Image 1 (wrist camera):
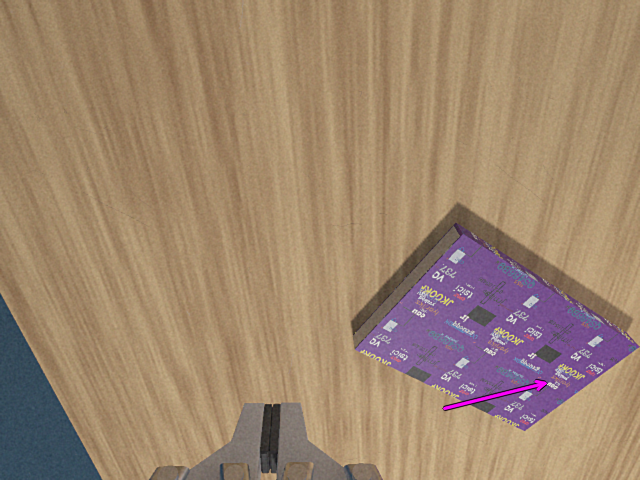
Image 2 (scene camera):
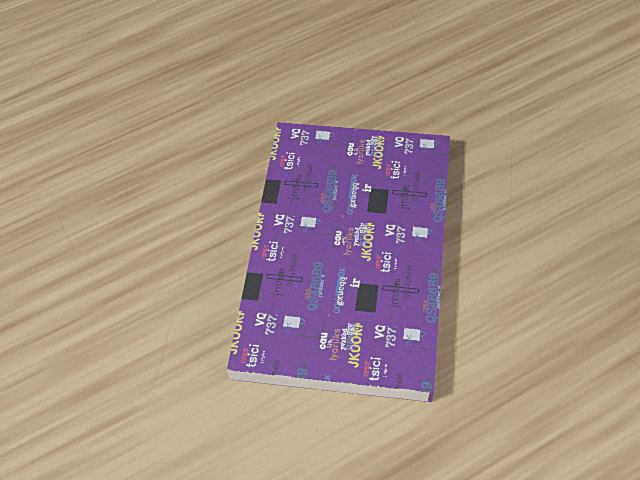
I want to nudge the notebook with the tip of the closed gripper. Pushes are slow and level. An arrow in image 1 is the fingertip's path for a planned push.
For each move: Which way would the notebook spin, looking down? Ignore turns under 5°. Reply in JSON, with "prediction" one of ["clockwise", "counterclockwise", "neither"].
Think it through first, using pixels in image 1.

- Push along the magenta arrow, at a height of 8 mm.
Center of mass: (494, 340)
Path: (444, 408) to (544, 383)
Looking along the push, its line passes 51 mm right of the center of mass.
Pushing on the right turns it counterclockwise.
Answer: {"prediction": "counterclockwise"}
